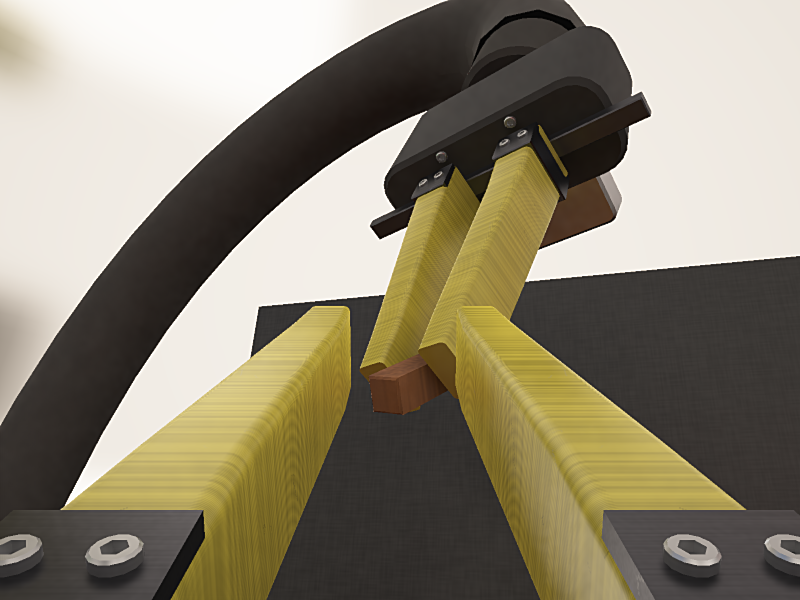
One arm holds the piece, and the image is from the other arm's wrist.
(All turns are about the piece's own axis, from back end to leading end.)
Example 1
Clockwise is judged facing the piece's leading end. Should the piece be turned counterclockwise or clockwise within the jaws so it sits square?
counterclockwise
